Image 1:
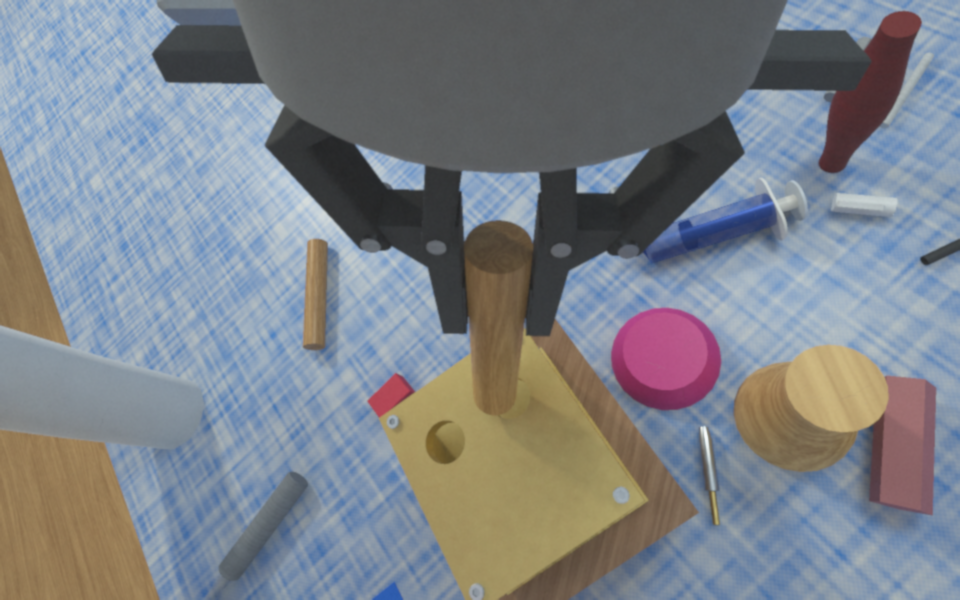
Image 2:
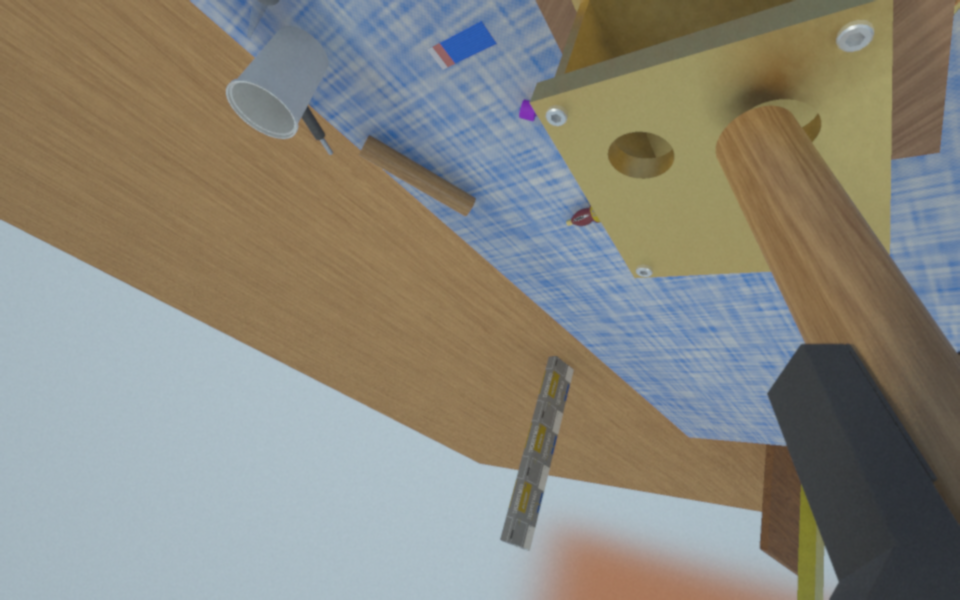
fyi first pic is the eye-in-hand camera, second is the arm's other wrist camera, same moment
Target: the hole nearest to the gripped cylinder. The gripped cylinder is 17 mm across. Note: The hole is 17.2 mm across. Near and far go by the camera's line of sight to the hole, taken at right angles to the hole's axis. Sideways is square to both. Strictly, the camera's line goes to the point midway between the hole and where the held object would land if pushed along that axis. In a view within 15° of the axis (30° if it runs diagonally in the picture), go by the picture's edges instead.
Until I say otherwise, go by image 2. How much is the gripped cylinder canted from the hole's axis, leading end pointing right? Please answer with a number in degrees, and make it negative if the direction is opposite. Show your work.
Leading end at (755, 140)
50 mm back along its center line: (856, 316)
If it were straight, that would be at (735, 335)
The difference has a component of 117.0 px right
At about 6.65 px/mm, that's 117.0 / 6.65 = 17.6 mm
Its tail end leans asin(17.6 / 50) = 21° that way, so its leading end points left
Answer: -21
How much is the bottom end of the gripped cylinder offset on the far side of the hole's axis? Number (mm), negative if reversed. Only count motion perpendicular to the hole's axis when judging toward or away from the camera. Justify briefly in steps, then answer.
Image 2: leading end at (755, 140), hole at (776, 130)
Image 1: leading end at (494, 394), hole at (509, 397)
Let g be the gap along the axis, d the offset away from image 2's camera, and s the offset to the right in image 2
s ≈ -4.2 mm
In image 2 it looks 1.8 mm out along the axis: 0.68 g + 0.73 d + 0.02 s = 1.8
In image 1 it looks 5.2 mm out along the axis: 0.32 g - 0.78 d - 0.55 s = 5.2
Solving: g = 4.7 mm, d = -1.8 mm
Answer: -1.8
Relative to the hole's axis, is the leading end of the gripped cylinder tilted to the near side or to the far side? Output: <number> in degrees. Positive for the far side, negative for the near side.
6
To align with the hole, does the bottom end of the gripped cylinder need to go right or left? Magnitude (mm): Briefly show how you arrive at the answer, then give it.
Leading end at (755, 140), hole at (776, 130)
Gap along the axis ≈ 4.7 mm
Pushed straight in, it lands at (756, 125)
Its miss has a component of 20.7 px left
Scale that way ≈ 4.97 px/mm
Offset = 20.7 / 4.97 = 4.2 mm
Answer: right, 4.2 mm
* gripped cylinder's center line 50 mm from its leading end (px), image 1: (496, 332)
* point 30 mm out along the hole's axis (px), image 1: (485, 382)
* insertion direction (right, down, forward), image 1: [0.32, 0.34, 0.89]
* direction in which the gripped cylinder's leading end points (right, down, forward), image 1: [0.01, 0.55, 0.84]
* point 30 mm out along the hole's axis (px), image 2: (768, 235)
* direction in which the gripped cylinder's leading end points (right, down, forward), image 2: [0.00, -0.78, 0.63]
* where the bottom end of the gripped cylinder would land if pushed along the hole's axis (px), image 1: (498, 396)
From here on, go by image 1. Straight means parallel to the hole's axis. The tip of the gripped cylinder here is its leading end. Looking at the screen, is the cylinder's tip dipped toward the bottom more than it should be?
Yes
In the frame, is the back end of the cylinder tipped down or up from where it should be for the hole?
up
